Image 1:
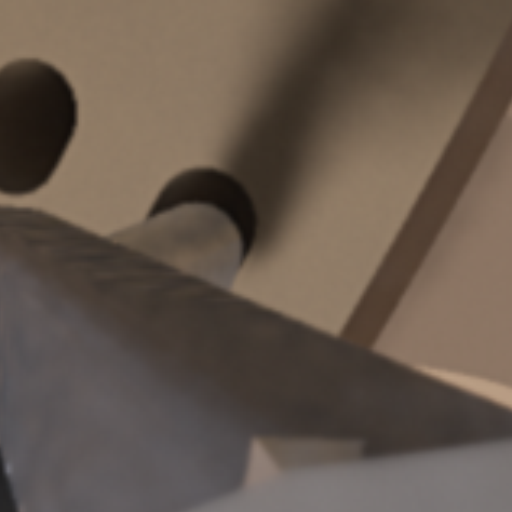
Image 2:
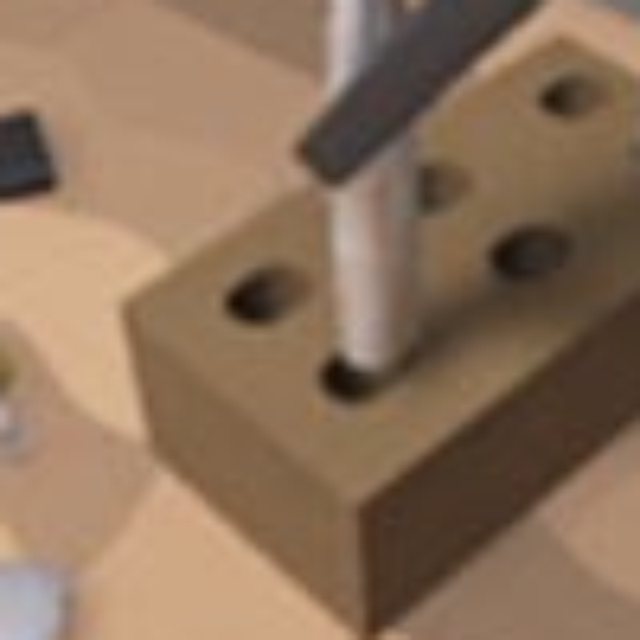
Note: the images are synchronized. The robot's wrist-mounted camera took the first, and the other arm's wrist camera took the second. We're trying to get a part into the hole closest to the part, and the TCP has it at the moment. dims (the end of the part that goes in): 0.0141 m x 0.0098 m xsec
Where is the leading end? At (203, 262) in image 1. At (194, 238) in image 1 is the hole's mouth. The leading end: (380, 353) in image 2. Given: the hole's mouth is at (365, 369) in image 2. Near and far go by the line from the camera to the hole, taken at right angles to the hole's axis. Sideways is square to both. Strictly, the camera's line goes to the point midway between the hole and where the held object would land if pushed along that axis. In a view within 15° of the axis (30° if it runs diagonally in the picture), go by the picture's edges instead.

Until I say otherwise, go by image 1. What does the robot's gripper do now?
Roll the part 10 deg clockwise, as seen from its rear end. Move the part 3 mm toward the top of the picture and 2 mm to the far side. Then push it straight in.

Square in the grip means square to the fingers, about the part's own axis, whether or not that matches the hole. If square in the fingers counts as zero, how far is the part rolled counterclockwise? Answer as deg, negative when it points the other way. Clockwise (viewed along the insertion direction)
-10
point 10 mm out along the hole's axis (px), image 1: (161, 253)
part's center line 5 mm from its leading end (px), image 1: (187, 270)
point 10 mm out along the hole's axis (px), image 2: (362, 326)
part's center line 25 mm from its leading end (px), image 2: (376, 236)
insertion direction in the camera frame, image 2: [-0.04, 0.70, 0.72]
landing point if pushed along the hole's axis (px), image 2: (381, 379)
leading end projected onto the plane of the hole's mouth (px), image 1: (223, 252)
